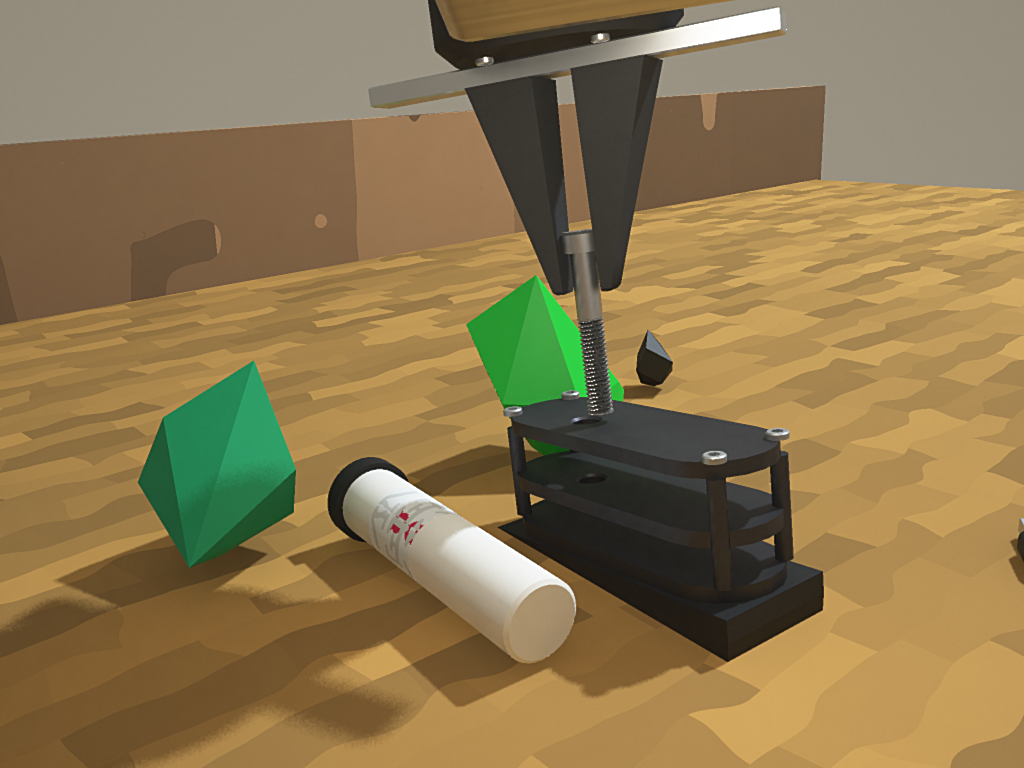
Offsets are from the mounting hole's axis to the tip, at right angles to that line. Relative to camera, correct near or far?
Far

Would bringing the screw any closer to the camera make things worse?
Yes

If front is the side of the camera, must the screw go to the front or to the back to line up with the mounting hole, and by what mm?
To the back, 3.6 mm.

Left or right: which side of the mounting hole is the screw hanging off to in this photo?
right

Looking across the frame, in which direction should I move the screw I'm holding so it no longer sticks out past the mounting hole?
To the left.
